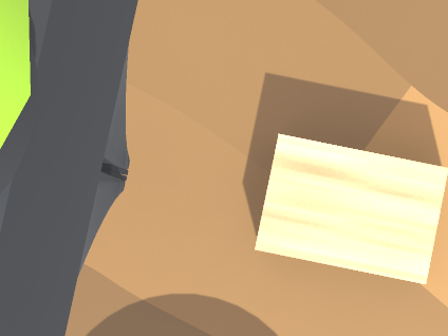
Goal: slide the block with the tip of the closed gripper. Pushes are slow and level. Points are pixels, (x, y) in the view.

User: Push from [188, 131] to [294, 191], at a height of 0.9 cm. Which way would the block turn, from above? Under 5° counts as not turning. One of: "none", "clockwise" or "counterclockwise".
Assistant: none
